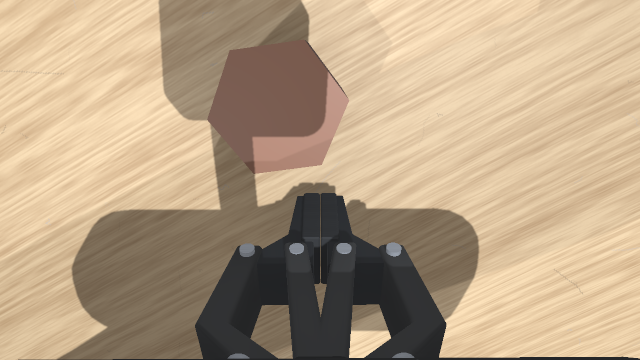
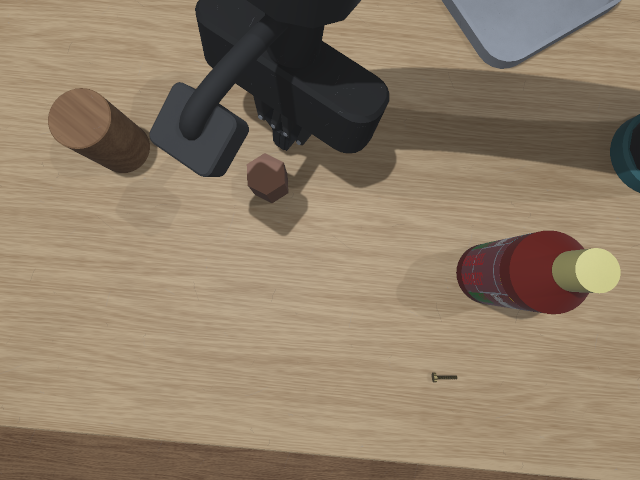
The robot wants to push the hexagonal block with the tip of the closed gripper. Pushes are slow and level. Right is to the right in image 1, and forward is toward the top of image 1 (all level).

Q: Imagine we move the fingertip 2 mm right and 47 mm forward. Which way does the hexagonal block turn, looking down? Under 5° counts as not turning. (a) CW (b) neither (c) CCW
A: c

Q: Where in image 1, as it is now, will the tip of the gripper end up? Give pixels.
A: (326, 90)

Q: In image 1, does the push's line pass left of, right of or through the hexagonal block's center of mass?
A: Right of it
